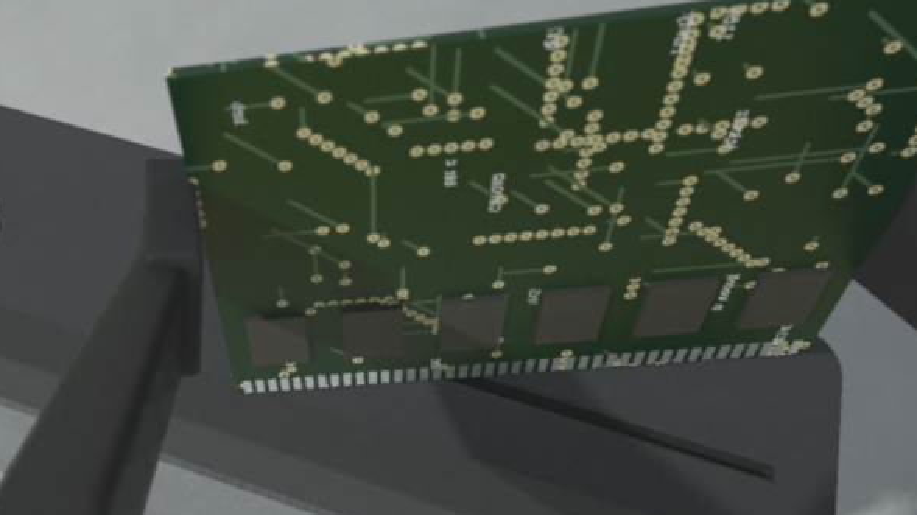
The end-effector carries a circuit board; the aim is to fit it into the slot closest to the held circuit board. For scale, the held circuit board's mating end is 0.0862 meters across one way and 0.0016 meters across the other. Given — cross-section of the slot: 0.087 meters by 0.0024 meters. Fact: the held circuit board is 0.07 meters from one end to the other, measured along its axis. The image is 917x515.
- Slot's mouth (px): [495, 386]
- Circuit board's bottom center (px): [507, 370]
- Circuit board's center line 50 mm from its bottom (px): [547, 152]
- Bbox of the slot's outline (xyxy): [250, 305, 767, 477]
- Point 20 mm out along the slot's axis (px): [531, 344]
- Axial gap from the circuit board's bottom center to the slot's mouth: 7.9 mm
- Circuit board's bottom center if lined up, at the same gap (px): [508, 371]
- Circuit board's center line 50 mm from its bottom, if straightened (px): [629, 226]
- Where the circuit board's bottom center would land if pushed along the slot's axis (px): [494, 386]
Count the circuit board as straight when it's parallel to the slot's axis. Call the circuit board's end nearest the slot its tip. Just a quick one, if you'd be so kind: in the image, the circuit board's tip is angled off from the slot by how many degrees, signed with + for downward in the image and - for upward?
+12.8°
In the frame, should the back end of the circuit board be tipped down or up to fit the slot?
down
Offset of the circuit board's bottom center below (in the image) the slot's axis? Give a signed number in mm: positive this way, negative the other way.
-0.1
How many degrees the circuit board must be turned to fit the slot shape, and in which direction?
20.0° clockwise
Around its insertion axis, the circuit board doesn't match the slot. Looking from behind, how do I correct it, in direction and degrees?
Clockwise by 20.0°
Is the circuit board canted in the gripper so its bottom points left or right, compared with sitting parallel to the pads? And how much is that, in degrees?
Right, 10.9°
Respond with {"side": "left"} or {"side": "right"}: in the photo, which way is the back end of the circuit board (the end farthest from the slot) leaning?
{"side": "left"}
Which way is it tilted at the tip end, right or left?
right
